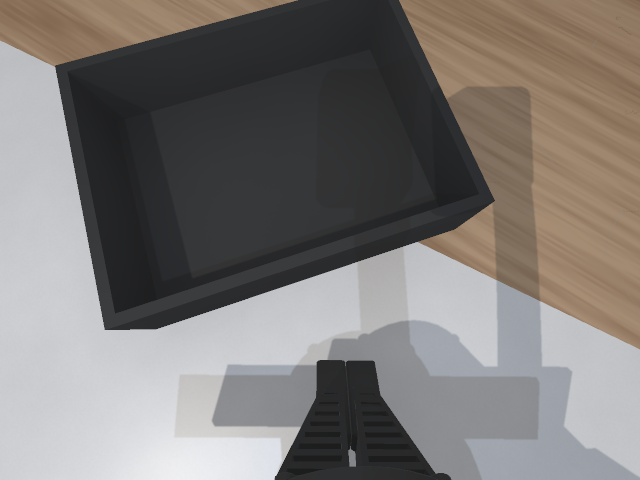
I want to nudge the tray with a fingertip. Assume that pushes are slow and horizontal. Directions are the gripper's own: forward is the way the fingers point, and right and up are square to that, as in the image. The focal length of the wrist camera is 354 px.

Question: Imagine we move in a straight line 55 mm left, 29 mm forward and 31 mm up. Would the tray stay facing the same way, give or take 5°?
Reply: No.
